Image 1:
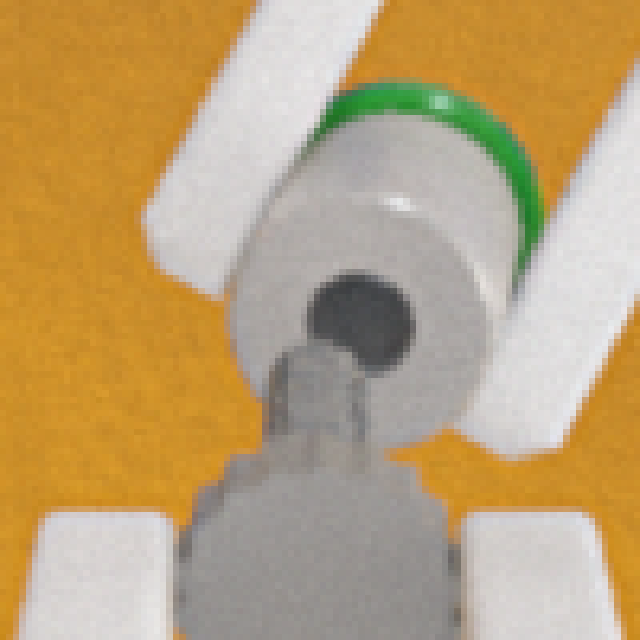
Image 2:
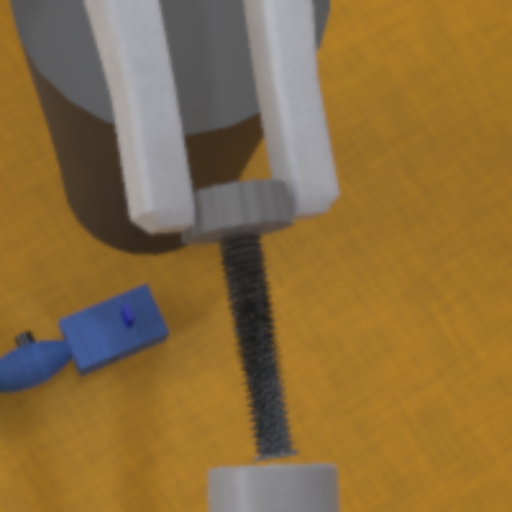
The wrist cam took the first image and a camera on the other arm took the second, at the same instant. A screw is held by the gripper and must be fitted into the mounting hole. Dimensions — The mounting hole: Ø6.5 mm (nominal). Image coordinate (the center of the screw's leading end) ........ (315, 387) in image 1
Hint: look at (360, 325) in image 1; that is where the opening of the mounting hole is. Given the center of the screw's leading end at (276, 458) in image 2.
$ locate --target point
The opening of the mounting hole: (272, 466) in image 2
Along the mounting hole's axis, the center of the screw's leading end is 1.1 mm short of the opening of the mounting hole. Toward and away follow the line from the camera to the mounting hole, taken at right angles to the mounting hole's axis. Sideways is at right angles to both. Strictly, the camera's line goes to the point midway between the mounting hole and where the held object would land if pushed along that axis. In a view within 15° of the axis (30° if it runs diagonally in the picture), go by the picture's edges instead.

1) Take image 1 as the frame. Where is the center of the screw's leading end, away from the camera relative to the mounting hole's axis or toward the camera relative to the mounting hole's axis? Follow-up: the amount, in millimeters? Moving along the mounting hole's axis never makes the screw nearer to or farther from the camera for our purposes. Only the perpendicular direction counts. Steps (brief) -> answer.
Image 1: tip at (315, 387), mounting hole at (360, 325)
Image 2: tip at (276, 458), mounting hole at (272, 466)
Let g be the gap along the axis, d the offset away from image 1's camera, and s the offset to the right in image 1
s ≈ -1.0 mm
In image 1 it looks 4.4 mm out along the axis: 0.3 g + 0.95 d + 0.01 s = 4.4
In image 2 it looks 1.0 mm out along the axis: 1.0 g - 0.02 d = 1.0
Solving: g = 1.1 mm, d = 4.3 mm
Answer: away, 4.3 mm
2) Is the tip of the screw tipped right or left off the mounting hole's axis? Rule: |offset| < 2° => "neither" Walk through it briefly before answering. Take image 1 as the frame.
Tip at (315, 387)
30 mm back along its center line: (317, 575)
If it were straight, that would be at (240, 564)
The difference has a component of 75.4 px right
At about 19.93 px/mm, that's 75.4 / 19.93 = 3.8 mm
Its rear end leans asin(3.8 / 30) = 7° that way, so its tip points left
Answer: left
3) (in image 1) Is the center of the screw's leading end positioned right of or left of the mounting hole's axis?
left
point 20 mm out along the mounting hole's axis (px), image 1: (317, 430)
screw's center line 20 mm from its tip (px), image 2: (249, 300)
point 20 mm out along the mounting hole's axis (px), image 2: (264, 303)
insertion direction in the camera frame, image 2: [0.03, 0.98, -0.19]
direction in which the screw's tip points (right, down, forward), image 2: [0.16, 0.98, -0.15]
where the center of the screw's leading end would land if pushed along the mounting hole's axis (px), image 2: (276, 467)
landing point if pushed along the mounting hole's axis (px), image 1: (317, 381)
